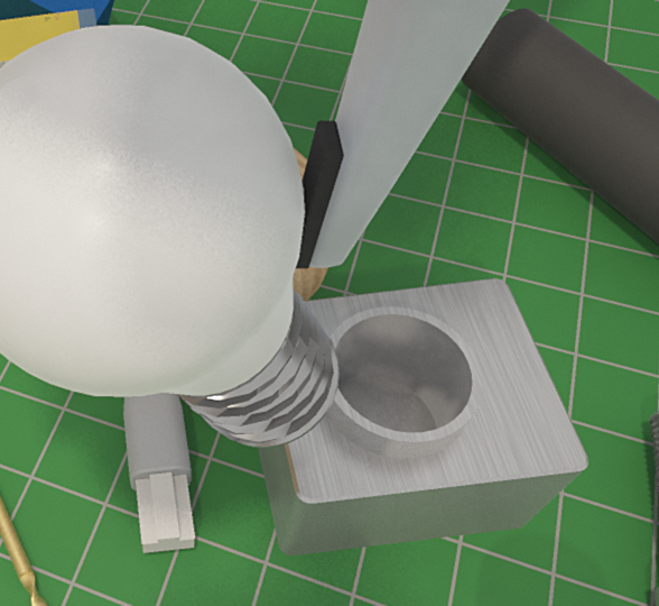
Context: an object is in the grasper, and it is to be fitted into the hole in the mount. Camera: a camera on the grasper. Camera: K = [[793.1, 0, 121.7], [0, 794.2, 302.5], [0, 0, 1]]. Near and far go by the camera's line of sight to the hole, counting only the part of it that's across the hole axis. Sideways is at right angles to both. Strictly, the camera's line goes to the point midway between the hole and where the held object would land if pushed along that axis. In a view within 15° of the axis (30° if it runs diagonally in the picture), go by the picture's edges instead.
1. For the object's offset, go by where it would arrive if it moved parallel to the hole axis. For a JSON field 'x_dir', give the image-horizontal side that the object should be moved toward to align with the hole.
right
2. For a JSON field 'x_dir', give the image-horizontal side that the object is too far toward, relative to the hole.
left
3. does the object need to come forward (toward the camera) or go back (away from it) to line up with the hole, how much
back, 19 mm
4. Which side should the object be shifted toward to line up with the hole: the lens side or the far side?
the far side
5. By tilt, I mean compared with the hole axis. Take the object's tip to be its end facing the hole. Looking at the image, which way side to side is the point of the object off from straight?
Right
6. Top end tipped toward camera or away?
toward
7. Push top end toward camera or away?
away
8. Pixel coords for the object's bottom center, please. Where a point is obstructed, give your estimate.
(270, 381)
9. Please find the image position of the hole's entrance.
(401, 370)
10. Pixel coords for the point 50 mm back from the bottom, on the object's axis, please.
(137, 235)
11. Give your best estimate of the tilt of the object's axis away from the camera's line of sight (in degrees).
31 deg
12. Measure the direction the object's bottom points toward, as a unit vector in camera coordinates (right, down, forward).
[0.49, 0.46, 0.74]
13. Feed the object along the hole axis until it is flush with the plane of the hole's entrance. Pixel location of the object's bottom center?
(264, 416)
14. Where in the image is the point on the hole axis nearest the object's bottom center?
(418, 333)
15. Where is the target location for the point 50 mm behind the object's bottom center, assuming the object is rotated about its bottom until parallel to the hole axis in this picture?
(305, 191)
